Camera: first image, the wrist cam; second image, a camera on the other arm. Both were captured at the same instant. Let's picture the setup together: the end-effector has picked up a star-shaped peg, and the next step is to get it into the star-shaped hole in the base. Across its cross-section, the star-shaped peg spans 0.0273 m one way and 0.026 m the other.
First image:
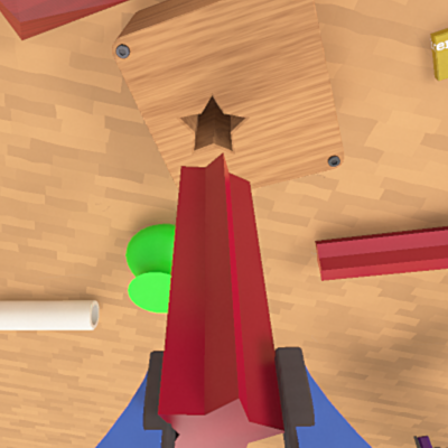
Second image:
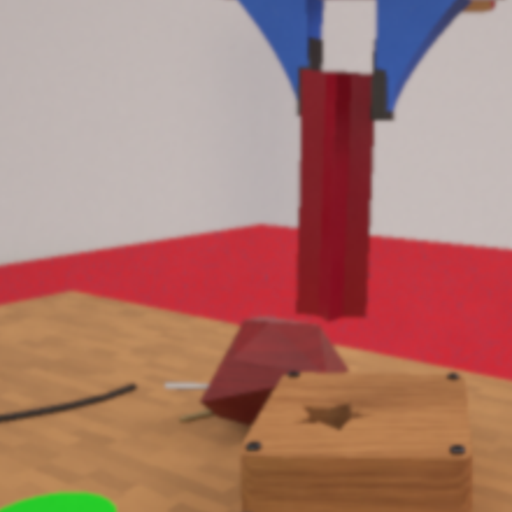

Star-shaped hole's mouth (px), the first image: [212, 128]
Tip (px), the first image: [212, 182]
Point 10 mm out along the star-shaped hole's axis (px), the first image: [211, 139]
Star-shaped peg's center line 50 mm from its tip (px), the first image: [214, 282]
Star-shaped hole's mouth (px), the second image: [331, 414]
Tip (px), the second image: [332, 312]
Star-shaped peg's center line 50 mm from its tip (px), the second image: [336, 184]
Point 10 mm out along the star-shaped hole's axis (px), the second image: [330, 390]
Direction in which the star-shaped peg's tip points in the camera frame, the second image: [-0.05, 0.98, 0.21]
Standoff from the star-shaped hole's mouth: 42 mm
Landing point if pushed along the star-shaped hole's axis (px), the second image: [334, 415]
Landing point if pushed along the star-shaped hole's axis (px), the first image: [216, 129]

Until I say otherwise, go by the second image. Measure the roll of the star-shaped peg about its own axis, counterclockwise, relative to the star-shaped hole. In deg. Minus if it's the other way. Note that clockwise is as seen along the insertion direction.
-17

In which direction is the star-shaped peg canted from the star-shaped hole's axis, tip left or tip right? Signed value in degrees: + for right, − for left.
-3

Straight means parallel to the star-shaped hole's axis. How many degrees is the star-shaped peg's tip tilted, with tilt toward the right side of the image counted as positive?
-3°

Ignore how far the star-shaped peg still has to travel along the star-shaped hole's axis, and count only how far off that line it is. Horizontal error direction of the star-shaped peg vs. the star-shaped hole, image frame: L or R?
R

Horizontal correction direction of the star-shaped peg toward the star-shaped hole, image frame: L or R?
L

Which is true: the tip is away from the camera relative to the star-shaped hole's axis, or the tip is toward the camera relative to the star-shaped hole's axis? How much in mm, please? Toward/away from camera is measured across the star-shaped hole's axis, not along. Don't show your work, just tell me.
Toward, 1 mm

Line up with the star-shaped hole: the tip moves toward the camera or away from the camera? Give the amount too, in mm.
Away, 1 mm
